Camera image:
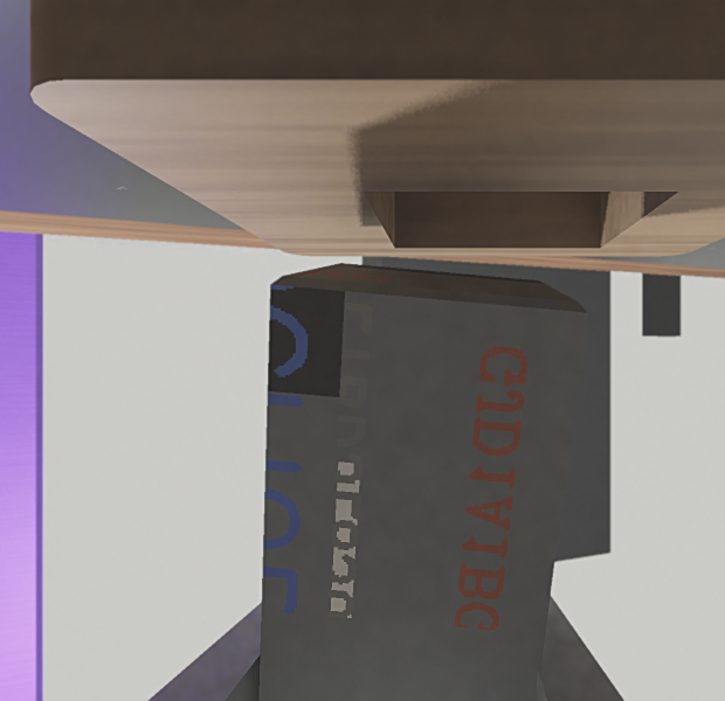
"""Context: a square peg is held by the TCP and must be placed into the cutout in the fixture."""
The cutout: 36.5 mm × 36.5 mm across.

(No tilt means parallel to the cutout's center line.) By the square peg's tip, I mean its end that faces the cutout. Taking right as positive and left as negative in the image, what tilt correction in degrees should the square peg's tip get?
-5°
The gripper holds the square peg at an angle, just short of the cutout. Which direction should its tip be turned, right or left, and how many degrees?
Left, 5 degrees
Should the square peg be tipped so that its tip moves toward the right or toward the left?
Its tip should move toward the left.
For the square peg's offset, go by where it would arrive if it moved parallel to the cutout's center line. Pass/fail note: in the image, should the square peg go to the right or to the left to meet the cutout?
To the right
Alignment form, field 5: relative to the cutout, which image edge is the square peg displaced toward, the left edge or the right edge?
Left edge
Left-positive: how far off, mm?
10 mm
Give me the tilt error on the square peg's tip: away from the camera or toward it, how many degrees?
Toward the camera, 11°
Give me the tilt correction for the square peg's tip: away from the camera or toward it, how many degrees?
Away from the camera, 11°
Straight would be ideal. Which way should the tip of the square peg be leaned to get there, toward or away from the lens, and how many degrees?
Away from the lens, 11°
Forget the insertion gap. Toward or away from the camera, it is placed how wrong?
Too much toward the camera
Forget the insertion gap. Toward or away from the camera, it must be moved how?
Away from the camera
